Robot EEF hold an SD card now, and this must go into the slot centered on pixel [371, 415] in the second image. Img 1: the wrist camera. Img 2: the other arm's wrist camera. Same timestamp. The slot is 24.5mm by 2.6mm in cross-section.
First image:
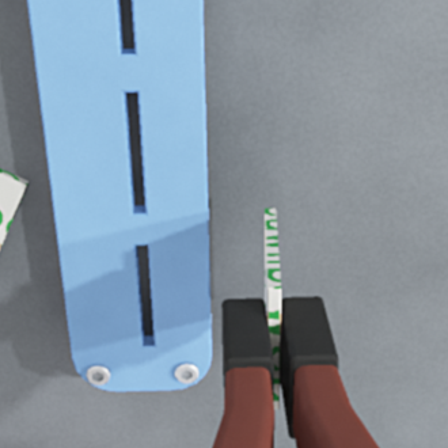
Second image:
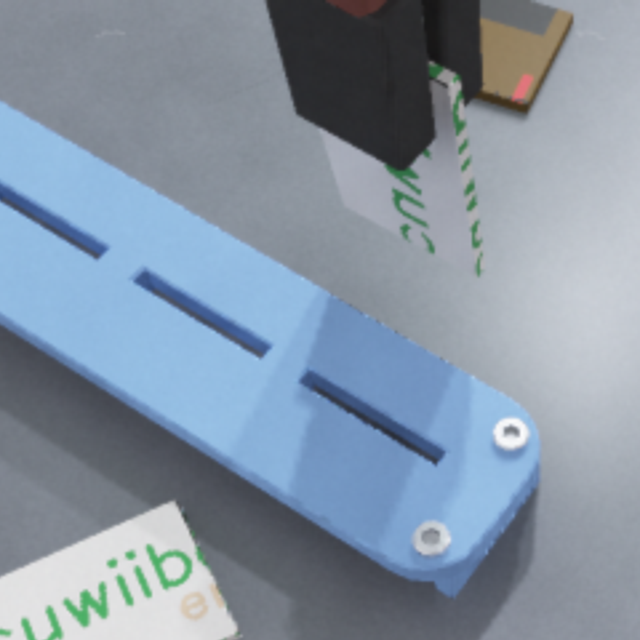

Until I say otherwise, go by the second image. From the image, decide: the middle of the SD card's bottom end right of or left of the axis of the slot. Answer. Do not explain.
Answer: right
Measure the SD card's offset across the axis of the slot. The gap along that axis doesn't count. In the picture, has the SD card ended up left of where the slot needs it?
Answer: No
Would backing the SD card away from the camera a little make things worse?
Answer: Yes
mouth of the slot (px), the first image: (145, 298)
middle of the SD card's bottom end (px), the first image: (270, 263)
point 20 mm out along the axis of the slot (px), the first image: (137, 351)
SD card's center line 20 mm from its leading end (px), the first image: (272, 314)
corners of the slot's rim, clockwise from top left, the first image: (134, 245), (147, 245), (154, 346), (142, 347)
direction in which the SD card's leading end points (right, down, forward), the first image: [0.01, -0.48, 0.88]
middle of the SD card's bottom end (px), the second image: (414, 237)
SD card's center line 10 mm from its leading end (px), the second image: (401, 185)
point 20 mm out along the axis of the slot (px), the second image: (341, 325)
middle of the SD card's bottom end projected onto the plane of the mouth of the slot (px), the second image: (418, 260)
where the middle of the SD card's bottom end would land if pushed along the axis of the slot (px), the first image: (268, 252)
